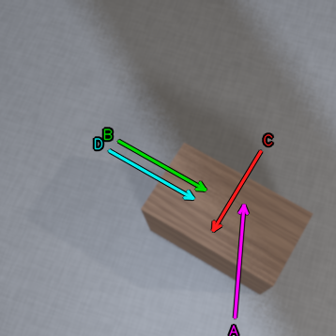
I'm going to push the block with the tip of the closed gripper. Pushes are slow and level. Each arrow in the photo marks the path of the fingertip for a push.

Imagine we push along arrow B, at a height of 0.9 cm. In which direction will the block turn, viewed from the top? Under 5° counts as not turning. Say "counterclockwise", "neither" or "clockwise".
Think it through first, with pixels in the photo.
The push goes from (119, 141) to (204, 189).
In the photo, it goes mostly right.
The center of mass is at (224, 222). Projected to the push's height, it's at (222, 228).
The push's line passes above the center of mass.
Pushing right, above the center of mass, turns it clockwise.
Answer: clockwise
